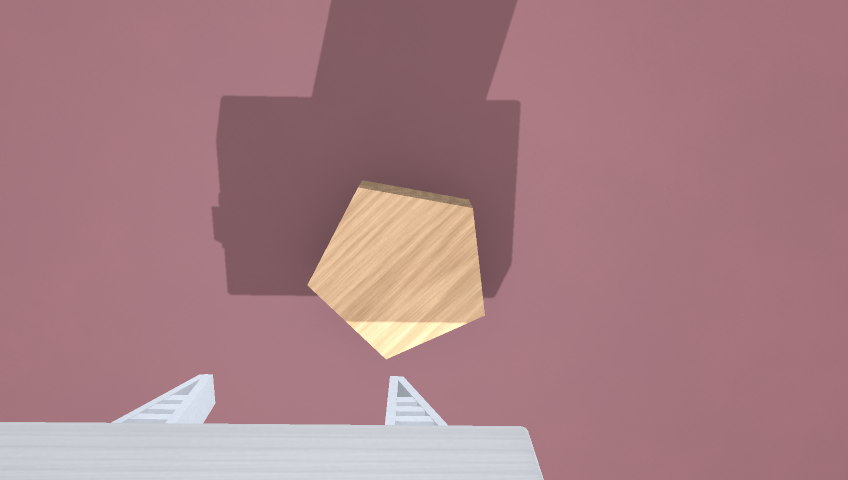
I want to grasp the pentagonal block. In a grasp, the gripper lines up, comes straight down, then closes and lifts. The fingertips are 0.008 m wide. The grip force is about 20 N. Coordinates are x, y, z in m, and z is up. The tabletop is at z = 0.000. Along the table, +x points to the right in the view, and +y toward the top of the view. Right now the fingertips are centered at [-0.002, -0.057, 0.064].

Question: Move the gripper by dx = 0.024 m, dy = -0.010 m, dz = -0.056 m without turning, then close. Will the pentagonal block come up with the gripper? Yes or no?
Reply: No
